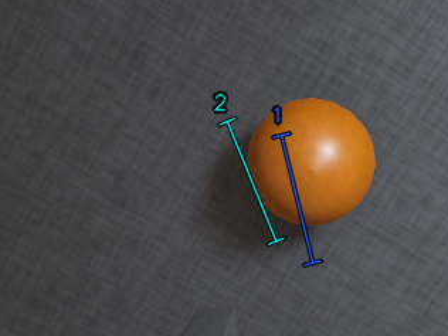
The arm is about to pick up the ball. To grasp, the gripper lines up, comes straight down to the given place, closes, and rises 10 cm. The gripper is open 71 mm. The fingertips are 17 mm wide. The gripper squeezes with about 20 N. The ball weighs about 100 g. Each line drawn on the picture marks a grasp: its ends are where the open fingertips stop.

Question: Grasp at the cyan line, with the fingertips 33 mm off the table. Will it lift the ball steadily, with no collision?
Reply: No.
